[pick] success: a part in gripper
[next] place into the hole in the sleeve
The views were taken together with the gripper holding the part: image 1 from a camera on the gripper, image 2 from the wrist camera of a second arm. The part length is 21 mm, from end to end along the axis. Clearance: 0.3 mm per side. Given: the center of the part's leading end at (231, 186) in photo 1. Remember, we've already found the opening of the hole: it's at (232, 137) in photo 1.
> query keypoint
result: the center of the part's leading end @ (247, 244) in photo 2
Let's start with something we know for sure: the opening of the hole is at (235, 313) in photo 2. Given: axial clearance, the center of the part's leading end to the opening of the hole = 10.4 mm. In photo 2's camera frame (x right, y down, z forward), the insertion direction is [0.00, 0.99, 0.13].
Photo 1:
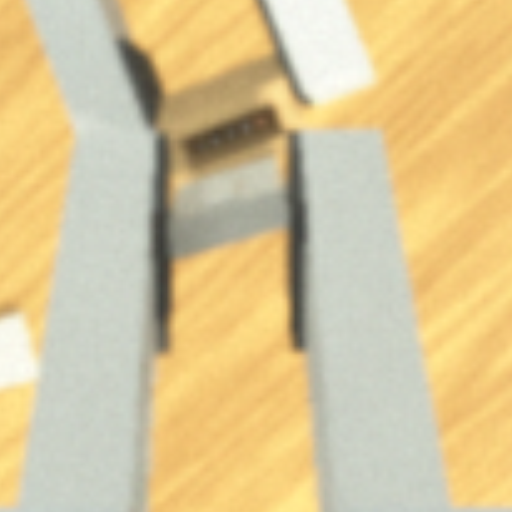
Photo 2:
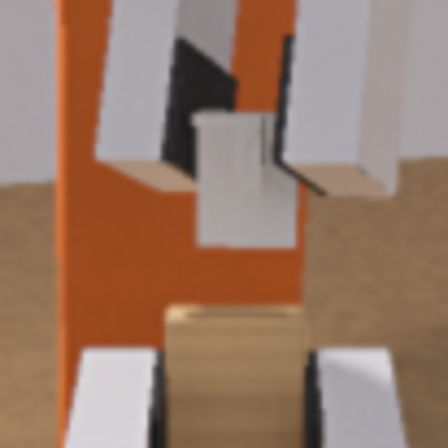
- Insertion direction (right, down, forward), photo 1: [0.04, -0.19, 0.98]
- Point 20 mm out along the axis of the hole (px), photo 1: (231, 172)
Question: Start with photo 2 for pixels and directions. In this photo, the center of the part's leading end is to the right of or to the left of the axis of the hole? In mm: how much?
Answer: 1.9 mm right
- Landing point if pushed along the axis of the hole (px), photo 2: (247, 308)
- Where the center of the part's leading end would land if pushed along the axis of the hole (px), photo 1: (231, 167)
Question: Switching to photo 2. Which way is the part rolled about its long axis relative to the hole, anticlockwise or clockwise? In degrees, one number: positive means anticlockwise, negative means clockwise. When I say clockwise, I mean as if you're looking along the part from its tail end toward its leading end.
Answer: -4.4
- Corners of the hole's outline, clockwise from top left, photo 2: (185, 310), (286, 310), (287, 317), (184, 317)
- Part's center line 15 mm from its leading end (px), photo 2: (248, 152)
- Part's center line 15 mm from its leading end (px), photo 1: (229, 213)
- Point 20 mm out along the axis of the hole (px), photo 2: (235, 188)
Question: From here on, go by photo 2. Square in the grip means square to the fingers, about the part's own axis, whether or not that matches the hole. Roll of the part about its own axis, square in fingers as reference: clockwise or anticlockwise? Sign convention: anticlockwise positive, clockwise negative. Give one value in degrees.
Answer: 17.3
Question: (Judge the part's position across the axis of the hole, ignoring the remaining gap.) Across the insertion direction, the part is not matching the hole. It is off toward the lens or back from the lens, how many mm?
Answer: Back from the lens, 4.5 mm.
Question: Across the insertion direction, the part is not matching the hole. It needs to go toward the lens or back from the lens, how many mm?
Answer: Toward the lens, 4.5 mm.
